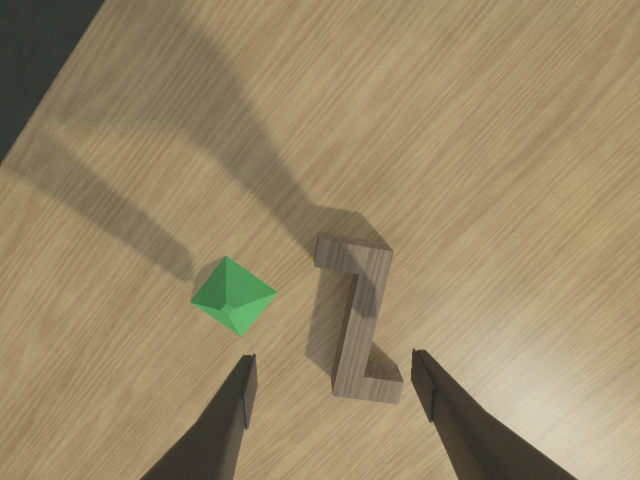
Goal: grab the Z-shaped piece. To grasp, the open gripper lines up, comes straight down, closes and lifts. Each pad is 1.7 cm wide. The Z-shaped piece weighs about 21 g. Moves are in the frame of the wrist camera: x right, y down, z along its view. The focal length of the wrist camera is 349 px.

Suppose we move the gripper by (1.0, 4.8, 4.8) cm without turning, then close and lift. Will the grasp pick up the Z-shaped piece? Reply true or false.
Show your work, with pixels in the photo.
Open fingertips: (286, 417) and (406, 413)
Their height above the table: 0.4 cm
Way in: clear.
Between the pads: nothing. They close 0.9 cm to the side of it.
Answer: false
